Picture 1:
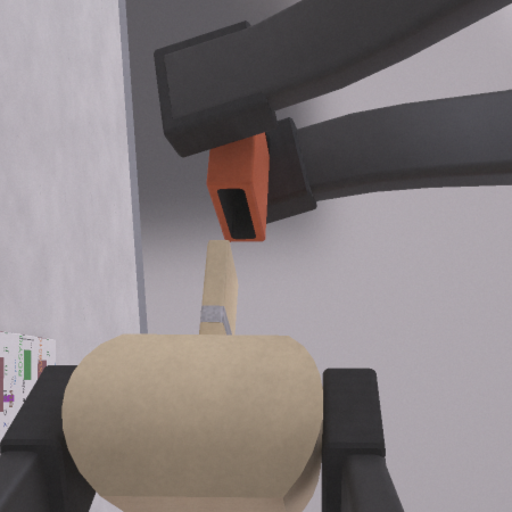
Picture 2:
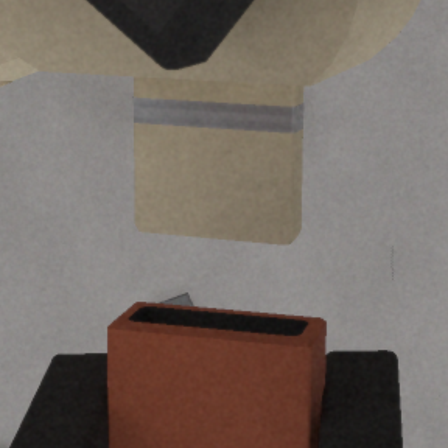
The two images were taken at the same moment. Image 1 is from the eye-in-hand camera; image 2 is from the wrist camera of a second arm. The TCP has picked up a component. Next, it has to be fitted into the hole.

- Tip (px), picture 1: (224, 261)
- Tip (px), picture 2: (217, 234)
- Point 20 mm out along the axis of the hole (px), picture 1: (229, 324)

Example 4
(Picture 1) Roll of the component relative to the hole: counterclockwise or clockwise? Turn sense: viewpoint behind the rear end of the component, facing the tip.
Clockwise

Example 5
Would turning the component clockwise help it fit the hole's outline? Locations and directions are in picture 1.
No.
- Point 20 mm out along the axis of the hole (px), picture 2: (219, 128)
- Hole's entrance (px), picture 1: (237, 215)
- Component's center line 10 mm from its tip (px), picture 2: (218, 138)
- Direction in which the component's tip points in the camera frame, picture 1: [0.01, -0.85, 0.52]
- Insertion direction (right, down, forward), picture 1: [0.01, -0.85, 0.52]

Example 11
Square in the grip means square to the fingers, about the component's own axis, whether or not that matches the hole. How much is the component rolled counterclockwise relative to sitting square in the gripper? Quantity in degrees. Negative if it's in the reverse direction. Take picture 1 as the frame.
0.0
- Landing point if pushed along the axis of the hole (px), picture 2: (217, 313)
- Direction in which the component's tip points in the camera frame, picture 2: [-0.02, 0.99, 0.14]

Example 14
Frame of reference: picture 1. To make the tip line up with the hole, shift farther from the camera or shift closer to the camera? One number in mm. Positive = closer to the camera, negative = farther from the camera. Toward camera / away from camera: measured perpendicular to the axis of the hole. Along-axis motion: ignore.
1

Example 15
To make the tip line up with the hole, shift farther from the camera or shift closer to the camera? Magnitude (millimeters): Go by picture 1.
1 mm closer
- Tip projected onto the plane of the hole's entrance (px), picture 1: (227, 217)
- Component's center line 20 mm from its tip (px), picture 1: (214, 378)

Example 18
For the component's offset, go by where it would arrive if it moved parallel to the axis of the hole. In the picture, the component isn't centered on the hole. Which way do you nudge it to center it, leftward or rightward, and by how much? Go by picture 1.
Rightward, 2 mm

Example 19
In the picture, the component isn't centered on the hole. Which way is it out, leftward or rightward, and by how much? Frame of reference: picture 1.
Leftward, 2 mm
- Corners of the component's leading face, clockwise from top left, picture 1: (208, 239), (229, 240), (238, 281), (219, 281)
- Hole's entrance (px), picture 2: (218, 320)
